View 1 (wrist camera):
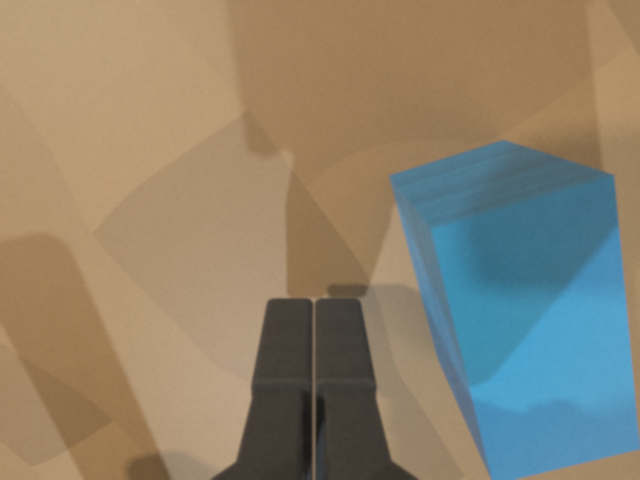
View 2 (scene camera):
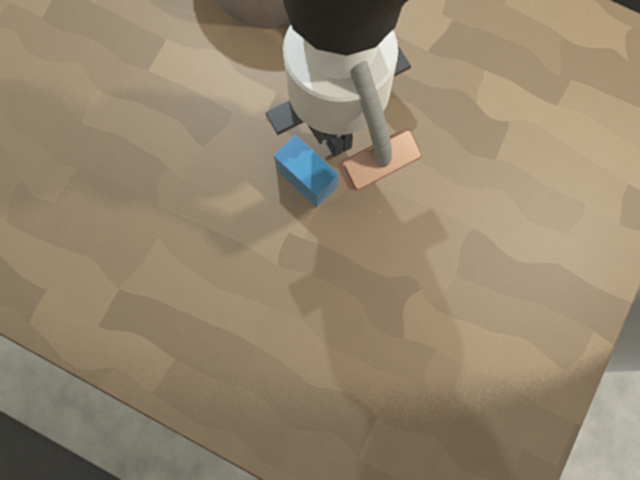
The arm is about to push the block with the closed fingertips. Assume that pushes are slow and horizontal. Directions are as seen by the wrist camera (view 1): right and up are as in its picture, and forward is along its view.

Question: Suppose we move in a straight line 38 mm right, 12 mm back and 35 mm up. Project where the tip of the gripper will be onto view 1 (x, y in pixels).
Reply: [495, 190]

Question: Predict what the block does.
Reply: It slides, and turns clockwise by about 35° (seen from above).

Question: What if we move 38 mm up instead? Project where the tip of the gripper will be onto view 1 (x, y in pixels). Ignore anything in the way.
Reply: [313, 185]

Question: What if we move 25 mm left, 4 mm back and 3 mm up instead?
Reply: [202, 336]

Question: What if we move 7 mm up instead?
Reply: [313, 315]

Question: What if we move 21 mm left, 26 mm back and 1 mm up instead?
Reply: [191, 378]
